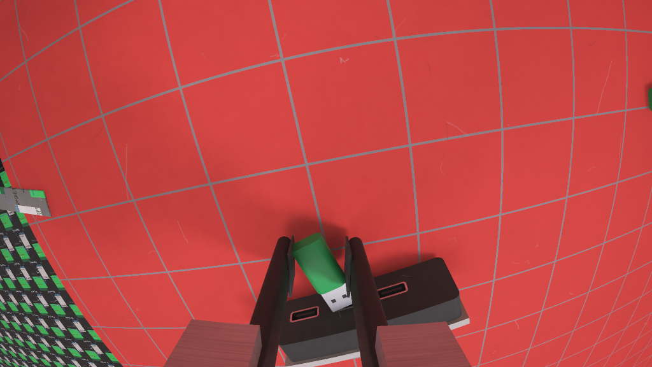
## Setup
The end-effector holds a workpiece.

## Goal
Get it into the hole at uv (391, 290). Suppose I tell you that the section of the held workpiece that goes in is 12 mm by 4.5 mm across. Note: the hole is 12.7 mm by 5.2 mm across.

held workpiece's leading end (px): (344, 304)
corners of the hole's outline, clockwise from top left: (377, 291), (403, 282), (406, 290), (378, 298)
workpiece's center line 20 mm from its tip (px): (323, 271)
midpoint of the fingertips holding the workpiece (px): (319, 255)
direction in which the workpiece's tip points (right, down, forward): [0.46, 0.85, 0.25]
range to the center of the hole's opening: 15.1 cm
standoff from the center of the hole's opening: 2.2 mm
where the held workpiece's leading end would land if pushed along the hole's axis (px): (346, 307)
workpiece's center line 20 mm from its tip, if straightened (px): (329, 272)
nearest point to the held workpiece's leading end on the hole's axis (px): (390, 287)

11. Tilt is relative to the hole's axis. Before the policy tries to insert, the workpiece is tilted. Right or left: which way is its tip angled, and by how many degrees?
Right, 7 degrees

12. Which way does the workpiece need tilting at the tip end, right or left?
Left

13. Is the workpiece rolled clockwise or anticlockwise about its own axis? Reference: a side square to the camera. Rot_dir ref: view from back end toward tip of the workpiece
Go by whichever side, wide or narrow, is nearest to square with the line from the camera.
clockwise

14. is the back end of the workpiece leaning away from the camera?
yes

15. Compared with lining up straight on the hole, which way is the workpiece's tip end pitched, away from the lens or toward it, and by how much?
Toward the lens, 7°
